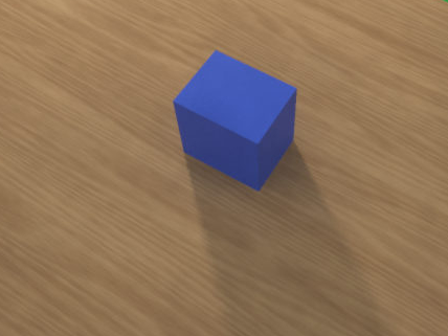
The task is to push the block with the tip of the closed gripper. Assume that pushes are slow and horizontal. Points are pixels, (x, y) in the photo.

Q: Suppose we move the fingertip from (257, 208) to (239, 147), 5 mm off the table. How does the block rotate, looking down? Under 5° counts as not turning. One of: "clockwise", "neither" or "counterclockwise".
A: counterclockwise
